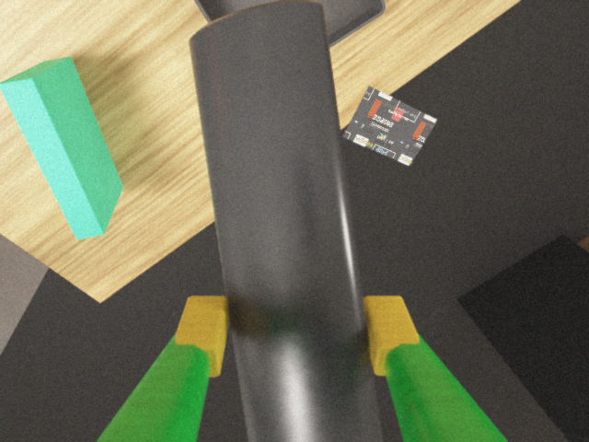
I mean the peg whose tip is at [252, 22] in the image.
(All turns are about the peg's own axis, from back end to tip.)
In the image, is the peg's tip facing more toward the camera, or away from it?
Away
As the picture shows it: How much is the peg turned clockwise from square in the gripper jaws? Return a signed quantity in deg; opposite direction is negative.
-20
